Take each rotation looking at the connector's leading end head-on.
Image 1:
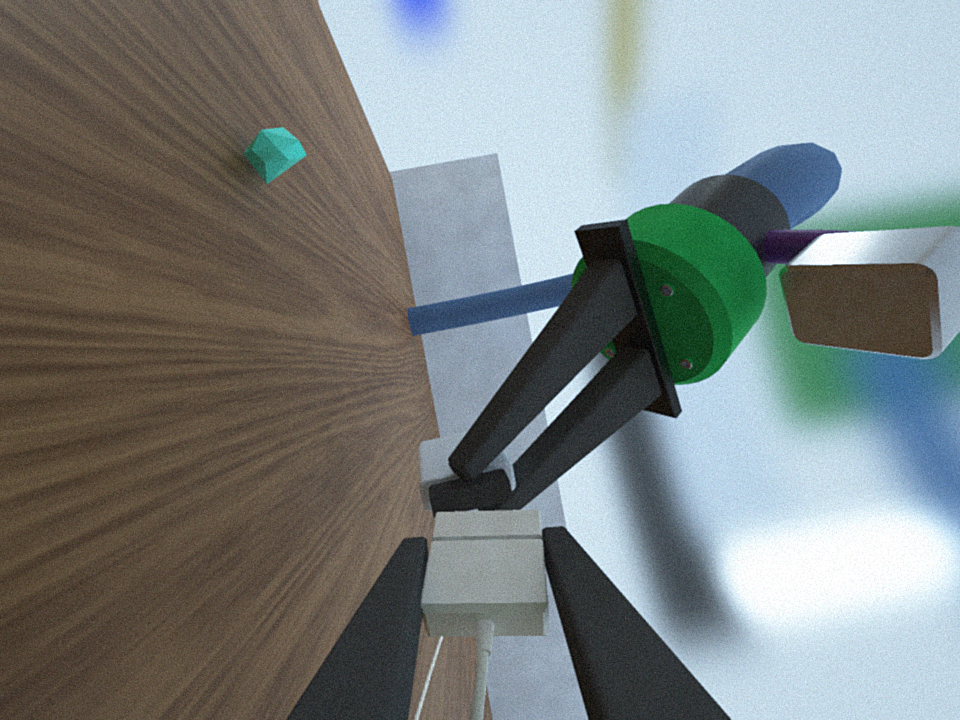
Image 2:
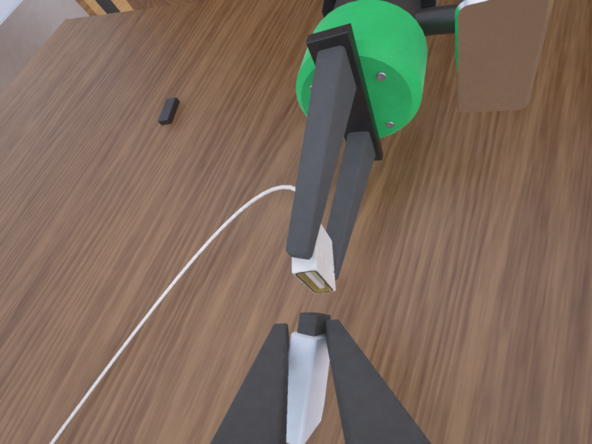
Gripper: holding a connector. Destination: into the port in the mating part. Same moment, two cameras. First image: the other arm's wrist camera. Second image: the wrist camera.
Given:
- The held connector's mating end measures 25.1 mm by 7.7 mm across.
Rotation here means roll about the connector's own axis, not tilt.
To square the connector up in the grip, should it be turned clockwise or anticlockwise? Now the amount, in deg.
anticlockwise, 18°
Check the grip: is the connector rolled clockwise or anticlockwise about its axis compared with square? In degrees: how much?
clockwise, 18°
